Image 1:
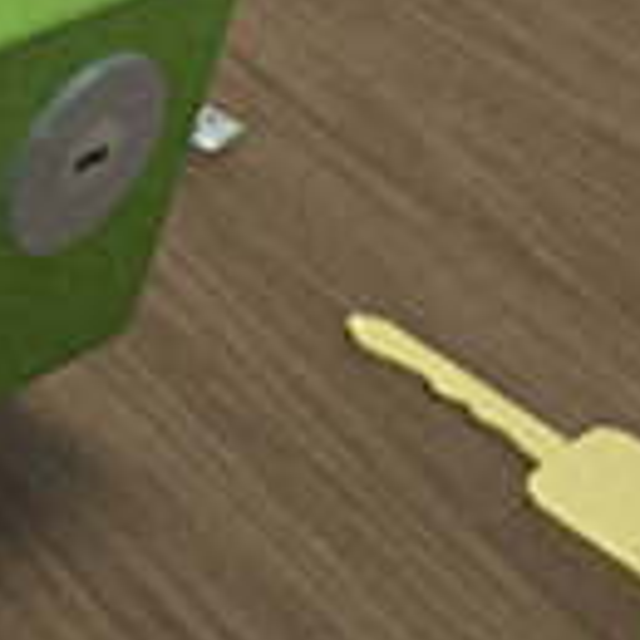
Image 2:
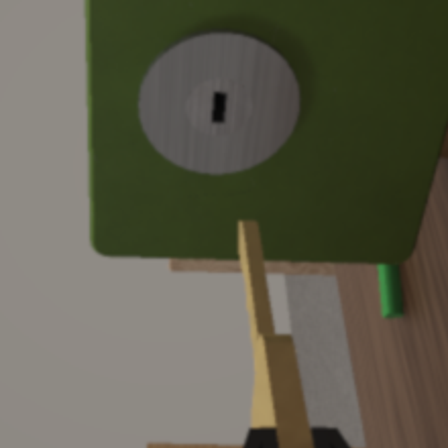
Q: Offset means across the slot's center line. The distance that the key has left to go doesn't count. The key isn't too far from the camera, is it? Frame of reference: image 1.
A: Yes, it is.
